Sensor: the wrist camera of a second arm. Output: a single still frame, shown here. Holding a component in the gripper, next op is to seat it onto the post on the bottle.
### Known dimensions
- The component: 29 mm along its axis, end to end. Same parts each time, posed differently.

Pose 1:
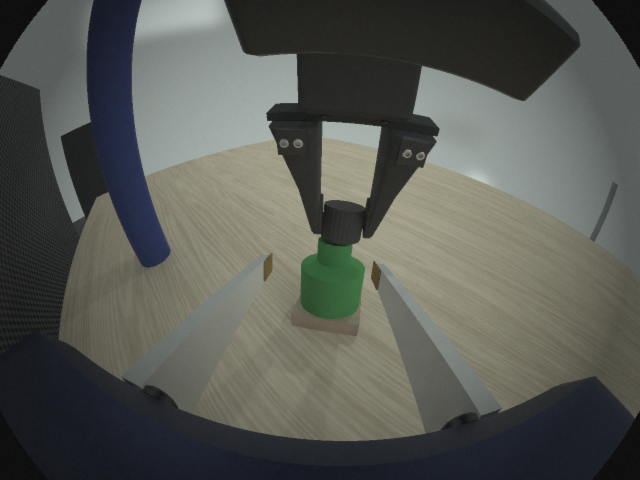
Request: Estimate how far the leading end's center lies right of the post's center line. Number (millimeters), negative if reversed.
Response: 3.9
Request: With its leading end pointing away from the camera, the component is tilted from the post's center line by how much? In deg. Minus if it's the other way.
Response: 3
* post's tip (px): (335, 239)

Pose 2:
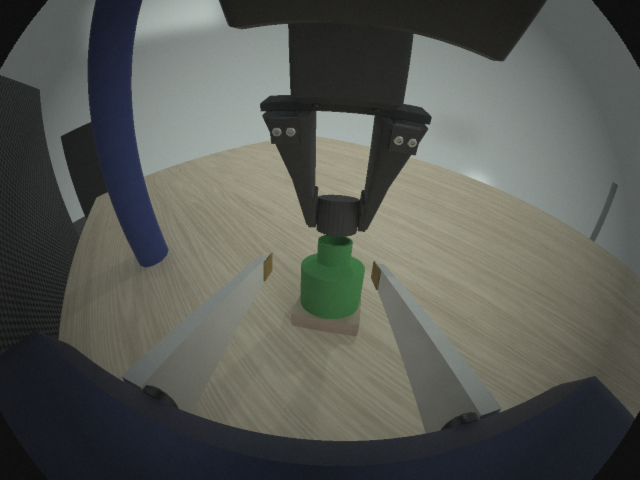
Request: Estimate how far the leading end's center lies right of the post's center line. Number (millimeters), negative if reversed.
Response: 0.0
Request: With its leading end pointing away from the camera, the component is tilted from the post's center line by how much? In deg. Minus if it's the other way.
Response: 0
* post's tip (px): (335, 239)

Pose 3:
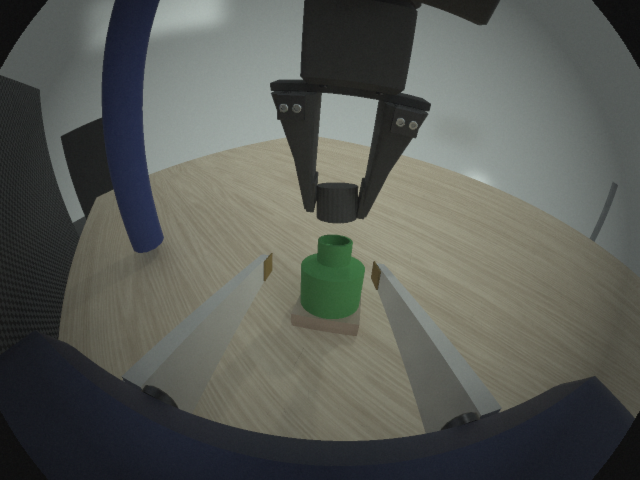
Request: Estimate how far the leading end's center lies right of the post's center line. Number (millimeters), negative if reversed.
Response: -0.7
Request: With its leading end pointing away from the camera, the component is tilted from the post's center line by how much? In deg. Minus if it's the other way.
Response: 3
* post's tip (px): (335, 239)

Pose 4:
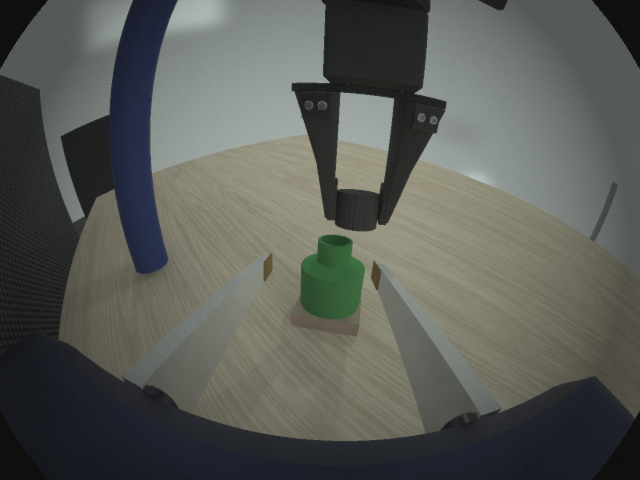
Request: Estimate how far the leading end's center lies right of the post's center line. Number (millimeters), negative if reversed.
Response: 16.0
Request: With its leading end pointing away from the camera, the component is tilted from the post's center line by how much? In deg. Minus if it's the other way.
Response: 0
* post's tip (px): (335, 239)

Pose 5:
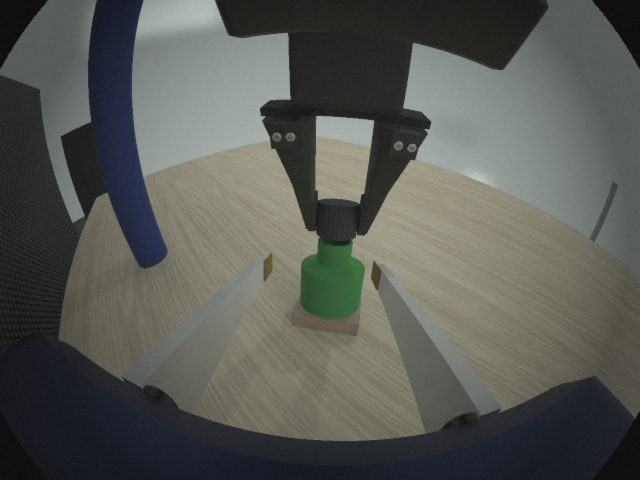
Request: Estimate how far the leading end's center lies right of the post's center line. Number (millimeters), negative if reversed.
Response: 0.0
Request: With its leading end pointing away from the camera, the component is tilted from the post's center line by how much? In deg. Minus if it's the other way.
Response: 0
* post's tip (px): (335, 239)

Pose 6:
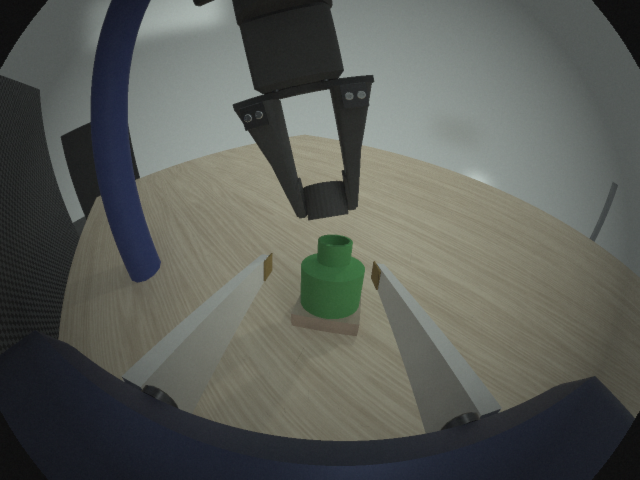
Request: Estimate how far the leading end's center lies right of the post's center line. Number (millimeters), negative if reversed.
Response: -7.9
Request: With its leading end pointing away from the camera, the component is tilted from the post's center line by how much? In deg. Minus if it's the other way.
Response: -14
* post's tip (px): (335, 239)

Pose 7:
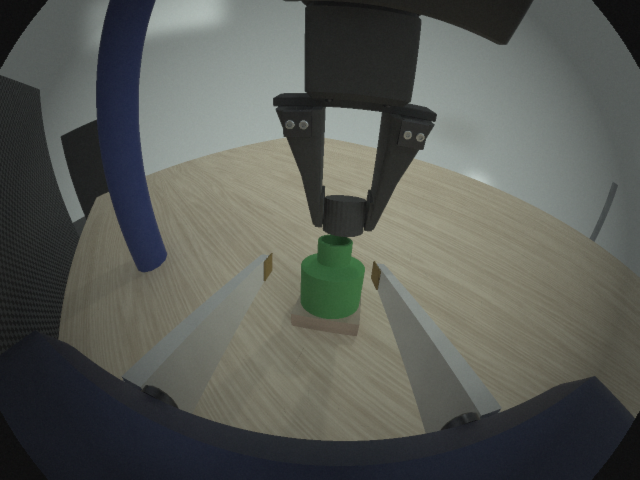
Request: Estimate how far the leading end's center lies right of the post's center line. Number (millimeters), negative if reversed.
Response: 5.7
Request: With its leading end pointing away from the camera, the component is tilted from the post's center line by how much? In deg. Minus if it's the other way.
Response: 0
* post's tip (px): (335, 239)

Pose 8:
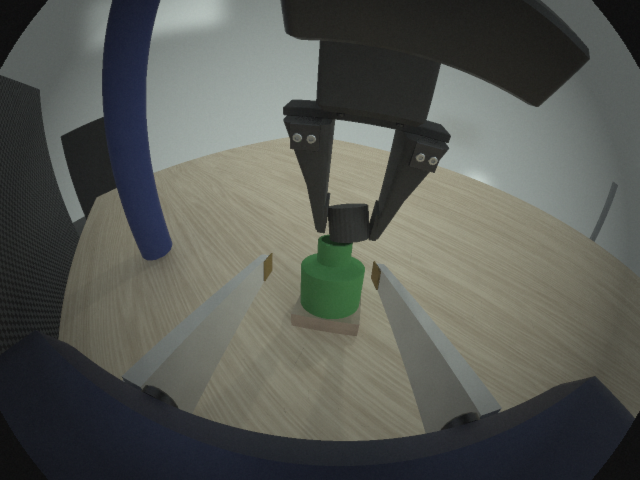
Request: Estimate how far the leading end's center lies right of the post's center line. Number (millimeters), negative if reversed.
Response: 12.3
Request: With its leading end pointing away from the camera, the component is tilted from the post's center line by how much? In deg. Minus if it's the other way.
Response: -5
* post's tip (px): (335, 239)
